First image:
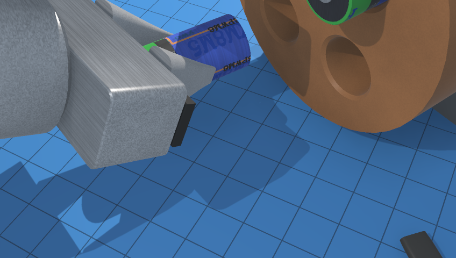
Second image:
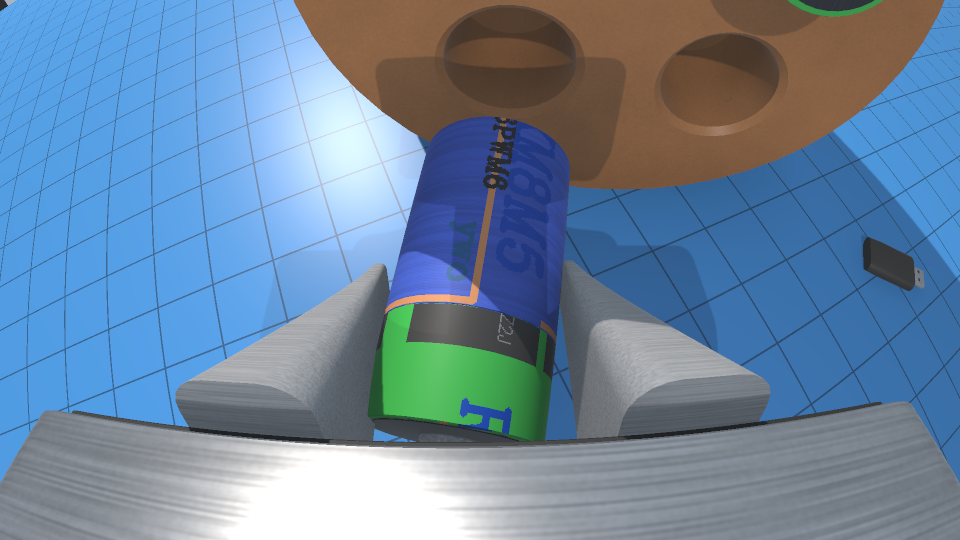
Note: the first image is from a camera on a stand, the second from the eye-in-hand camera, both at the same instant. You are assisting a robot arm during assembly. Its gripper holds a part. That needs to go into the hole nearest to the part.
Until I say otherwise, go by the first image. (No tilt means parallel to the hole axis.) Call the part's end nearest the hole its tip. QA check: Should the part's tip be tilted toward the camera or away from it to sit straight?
The tip should be tilted 4° away from the camera.

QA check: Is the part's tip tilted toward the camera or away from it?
The tip is tilted 4° toward the camera.

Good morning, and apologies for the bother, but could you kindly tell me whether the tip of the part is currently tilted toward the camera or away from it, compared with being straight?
Toward

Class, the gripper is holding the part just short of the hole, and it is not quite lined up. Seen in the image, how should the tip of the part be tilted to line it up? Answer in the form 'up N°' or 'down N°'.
up 3°

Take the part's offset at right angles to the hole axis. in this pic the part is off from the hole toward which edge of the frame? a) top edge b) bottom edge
b

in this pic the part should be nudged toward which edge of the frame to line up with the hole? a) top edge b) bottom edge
a

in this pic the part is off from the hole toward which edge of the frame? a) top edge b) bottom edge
b

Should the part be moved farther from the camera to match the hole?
No

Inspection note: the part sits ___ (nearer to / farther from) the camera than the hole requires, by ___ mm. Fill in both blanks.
Farther from, 4.3 mm
